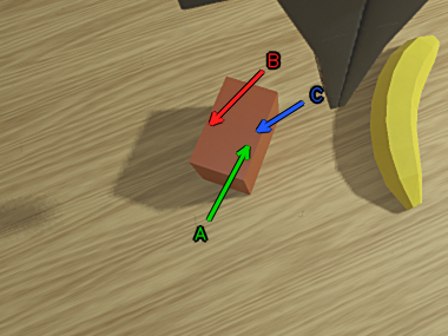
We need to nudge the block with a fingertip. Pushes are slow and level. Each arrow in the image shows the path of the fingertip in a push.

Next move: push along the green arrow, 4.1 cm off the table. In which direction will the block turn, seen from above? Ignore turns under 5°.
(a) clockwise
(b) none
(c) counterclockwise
c
